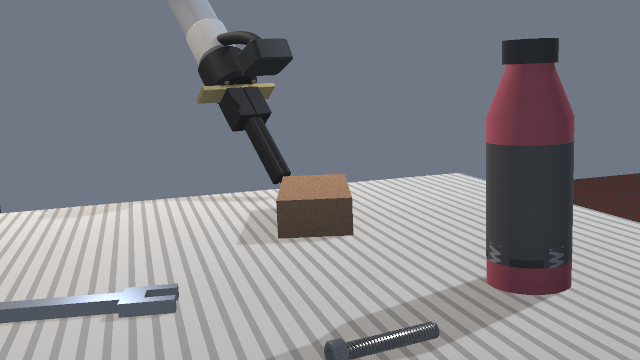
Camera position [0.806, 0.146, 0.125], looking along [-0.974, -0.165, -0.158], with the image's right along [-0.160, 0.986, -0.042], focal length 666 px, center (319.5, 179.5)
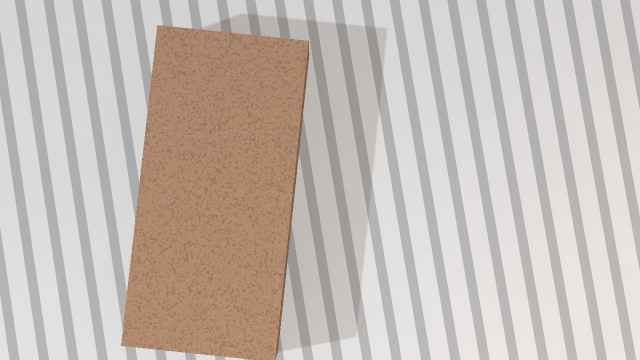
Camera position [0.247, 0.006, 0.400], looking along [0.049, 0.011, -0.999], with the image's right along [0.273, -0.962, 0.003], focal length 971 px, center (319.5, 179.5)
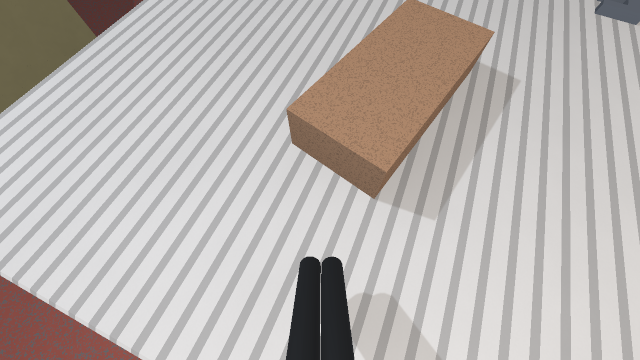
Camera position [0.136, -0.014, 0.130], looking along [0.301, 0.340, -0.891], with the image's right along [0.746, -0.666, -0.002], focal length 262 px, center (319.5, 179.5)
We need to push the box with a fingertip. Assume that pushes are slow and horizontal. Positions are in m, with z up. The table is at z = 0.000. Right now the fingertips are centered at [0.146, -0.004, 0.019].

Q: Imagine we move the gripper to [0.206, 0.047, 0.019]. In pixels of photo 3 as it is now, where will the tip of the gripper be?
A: [341, 121]

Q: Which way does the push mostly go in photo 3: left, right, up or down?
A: up

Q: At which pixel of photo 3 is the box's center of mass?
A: [393, 87]

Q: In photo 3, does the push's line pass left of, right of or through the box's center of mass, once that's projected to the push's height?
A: Left of it

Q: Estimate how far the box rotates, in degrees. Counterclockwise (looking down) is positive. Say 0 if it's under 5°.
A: -9

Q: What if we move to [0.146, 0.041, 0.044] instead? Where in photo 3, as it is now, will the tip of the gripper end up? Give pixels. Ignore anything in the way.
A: [240, 172]

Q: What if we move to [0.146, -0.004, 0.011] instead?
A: [320, 278]

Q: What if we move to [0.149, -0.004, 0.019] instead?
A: [327, 269]

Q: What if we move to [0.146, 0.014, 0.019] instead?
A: [291, 241]

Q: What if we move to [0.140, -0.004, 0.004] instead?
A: [311, 288]
